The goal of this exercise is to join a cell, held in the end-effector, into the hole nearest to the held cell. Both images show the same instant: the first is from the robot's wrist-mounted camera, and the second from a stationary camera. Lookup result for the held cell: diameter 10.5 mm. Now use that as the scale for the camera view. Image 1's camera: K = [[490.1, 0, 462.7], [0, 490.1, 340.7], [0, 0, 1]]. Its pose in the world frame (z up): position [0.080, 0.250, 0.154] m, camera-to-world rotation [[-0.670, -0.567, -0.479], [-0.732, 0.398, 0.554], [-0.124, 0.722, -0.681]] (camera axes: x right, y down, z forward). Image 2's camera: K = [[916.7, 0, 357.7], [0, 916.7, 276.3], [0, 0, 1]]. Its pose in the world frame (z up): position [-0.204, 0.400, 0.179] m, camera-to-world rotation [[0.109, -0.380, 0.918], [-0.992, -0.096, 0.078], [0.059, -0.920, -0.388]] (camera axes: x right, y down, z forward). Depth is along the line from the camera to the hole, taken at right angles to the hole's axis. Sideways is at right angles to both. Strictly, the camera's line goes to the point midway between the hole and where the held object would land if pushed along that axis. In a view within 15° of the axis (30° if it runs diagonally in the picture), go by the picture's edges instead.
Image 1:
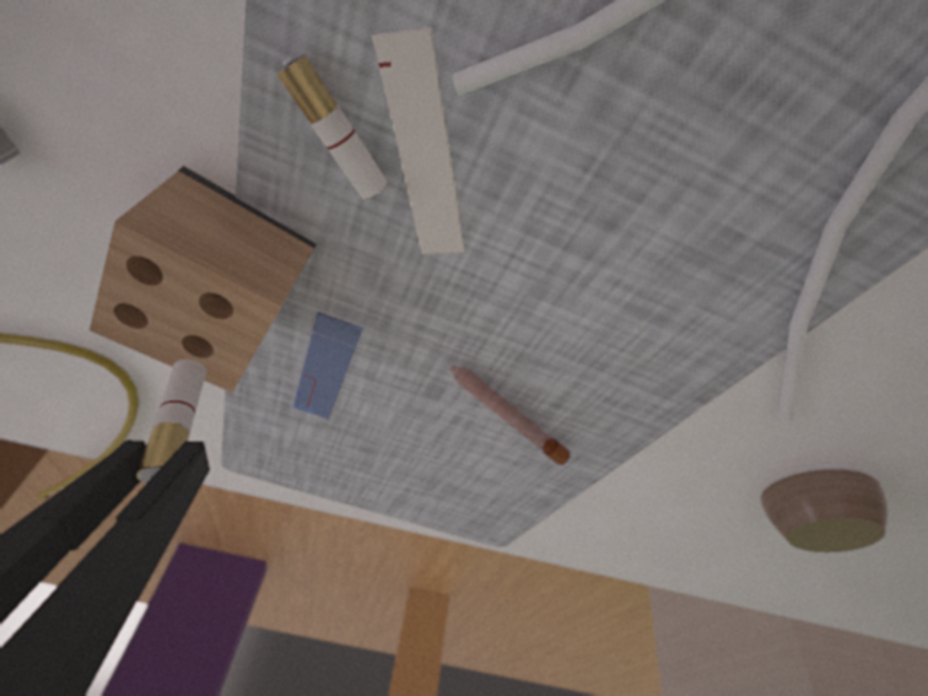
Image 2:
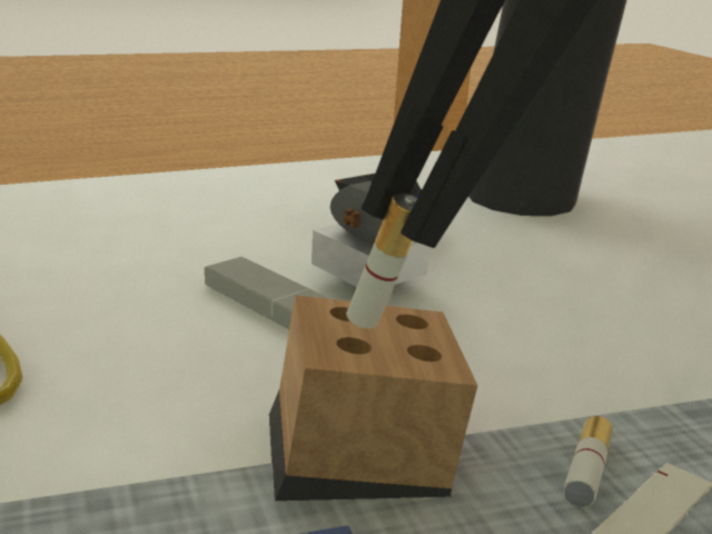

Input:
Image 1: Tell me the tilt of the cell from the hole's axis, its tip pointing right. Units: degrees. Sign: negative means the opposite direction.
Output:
-12

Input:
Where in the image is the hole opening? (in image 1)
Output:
[197, 346]

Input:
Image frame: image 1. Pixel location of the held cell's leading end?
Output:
[190, 369]

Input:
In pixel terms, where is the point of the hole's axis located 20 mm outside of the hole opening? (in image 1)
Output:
[170, 386]

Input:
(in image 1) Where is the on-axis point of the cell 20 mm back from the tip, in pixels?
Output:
[176, 412]

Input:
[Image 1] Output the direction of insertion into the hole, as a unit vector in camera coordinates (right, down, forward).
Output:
[0.06, -0.65, 0.75]

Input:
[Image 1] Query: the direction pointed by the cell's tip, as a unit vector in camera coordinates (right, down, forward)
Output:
[-0.19, -0.67, 0.72]

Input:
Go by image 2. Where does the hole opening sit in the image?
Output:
[354, 345]

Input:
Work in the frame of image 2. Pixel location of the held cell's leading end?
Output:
[362, 318]

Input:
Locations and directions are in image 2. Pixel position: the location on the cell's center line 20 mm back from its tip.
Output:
[382, 268]

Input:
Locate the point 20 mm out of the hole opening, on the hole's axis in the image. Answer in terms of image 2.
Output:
[365, 289]

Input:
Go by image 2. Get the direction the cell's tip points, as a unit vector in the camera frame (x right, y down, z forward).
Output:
[-0.31, 0.79, 0.53]

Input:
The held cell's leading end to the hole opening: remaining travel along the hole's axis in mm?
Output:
11 mm

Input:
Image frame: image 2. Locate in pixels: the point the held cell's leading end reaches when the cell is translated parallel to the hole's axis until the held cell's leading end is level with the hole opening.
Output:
[356, 348]

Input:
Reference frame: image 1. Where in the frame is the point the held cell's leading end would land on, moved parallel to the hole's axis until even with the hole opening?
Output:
[203, 348]

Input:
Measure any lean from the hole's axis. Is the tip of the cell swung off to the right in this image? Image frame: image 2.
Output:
No.
